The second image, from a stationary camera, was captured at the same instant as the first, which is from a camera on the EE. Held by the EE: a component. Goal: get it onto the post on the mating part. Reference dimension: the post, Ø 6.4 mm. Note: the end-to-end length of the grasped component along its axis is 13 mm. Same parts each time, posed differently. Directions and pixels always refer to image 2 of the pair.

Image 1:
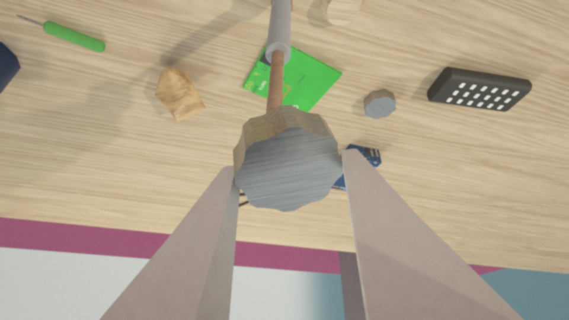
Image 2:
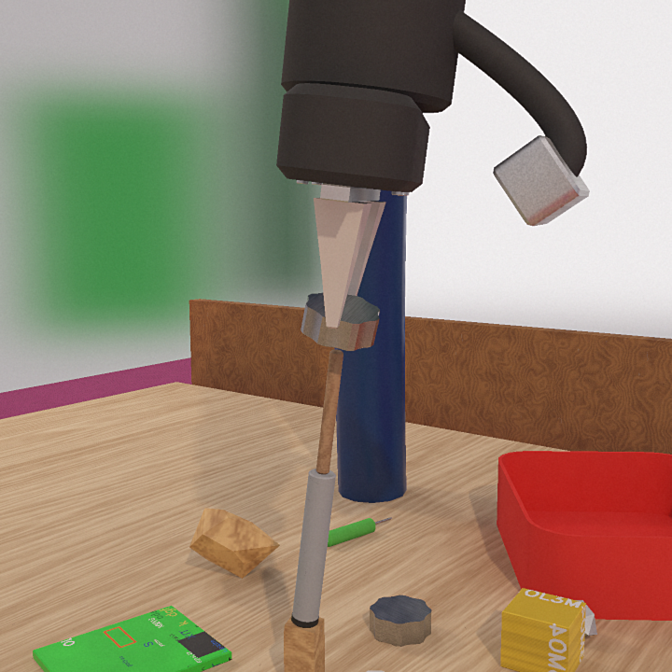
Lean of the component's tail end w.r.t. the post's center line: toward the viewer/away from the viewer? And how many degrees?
toward, 14°
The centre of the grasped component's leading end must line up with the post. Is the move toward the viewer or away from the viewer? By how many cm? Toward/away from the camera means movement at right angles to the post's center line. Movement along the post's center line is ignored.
away, 0.4 cm
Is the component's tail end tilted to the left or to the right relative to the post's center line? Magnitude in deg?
right, 5°
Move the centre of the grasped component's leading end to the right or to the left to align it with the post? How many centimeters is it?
right, 0.1 cm

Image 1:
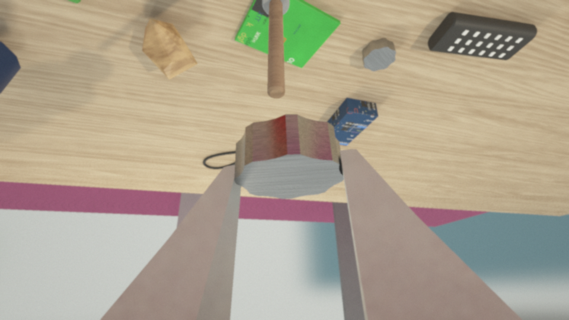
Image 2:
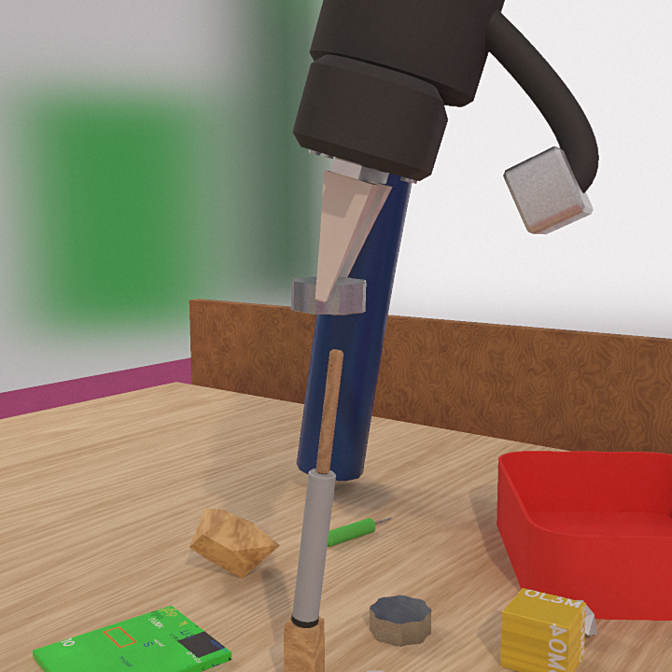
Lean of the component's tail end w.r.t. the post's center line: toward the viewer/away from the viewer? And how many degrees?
away, 1°
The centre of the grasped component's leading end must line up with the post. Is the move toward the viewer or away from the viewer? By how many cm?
away, 0.2 cm
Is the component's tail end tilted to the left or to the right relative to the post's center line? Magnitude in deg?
left, 5°
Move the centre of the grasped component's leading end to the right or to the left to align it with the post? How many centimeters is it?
right, 0.6 cm

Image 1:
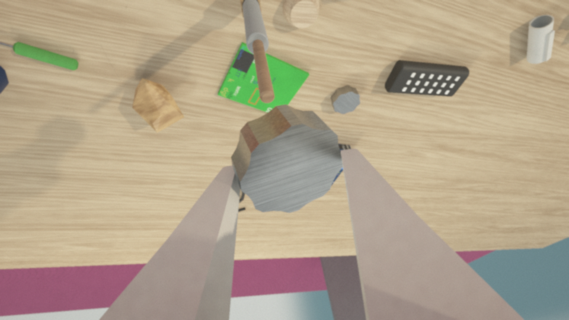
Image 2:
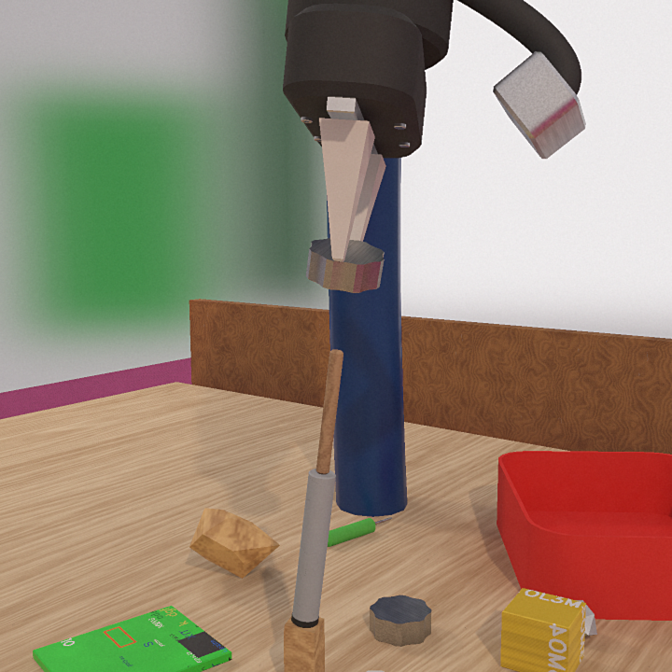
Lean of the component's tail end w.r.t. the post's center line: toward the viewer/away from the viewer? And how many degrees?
toward, 14°
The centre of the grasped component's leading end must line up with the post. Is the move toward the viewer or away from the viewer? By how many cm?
away, 0.1 cm
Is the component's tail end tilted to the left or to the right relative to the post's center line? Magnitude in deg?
right, 1°
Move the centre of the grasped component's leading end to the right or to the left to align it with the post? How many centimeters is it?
right, 0.1 cm

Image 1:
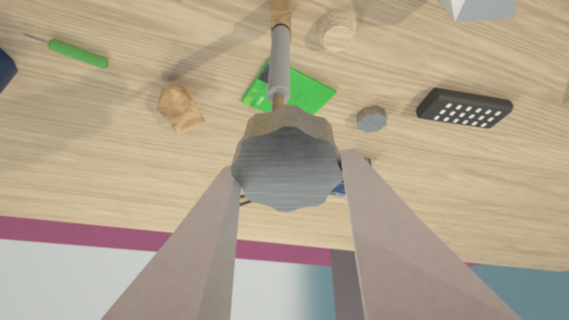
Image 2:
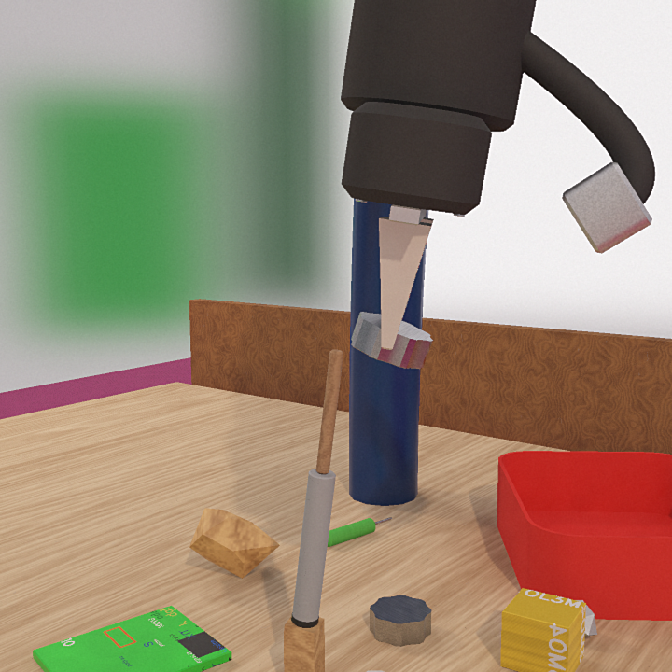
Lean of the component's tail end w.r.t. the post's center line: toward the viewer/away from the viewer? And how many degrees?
toward, 2°
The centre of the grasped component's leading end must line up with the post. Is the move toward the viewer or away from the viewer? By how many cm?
away, 1.2 cm
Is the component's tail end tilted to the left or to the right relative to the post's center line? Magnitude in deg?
right, 12°
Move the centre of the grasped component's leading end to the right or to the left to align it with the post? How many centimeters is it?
left, 2.2 cm

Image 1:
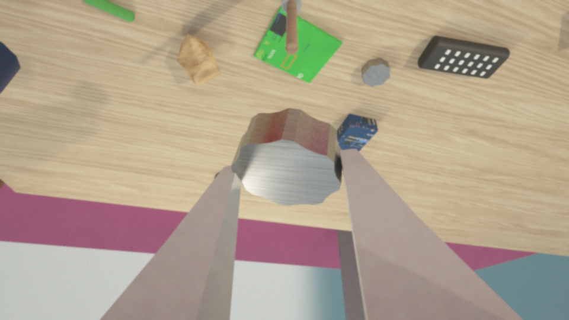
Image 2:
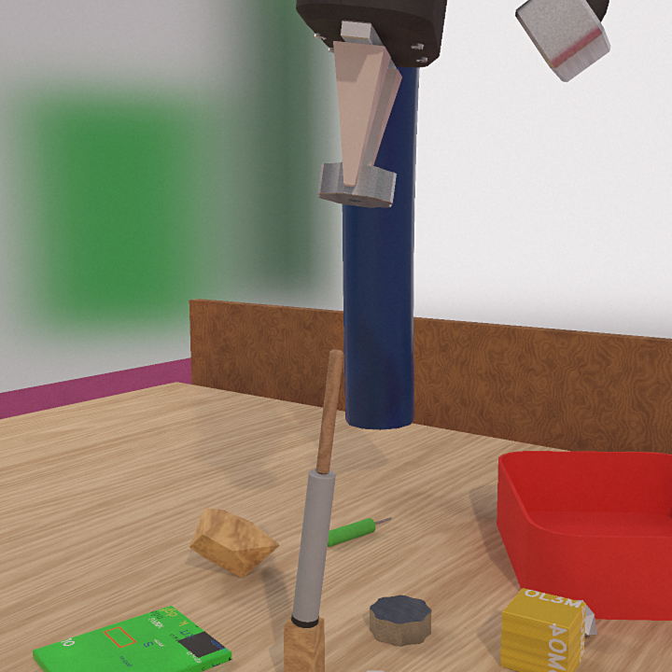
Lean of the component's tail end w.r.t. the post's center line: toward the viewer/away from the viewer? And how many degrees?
away, 9°
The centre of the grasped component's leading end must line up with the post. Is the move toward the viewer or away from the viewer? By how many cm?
0.0 cm
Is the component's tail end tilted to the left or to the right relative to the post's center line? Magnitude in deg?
right, 1°
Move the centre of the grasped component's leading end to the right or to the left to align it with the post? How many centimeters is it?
0.0 cm
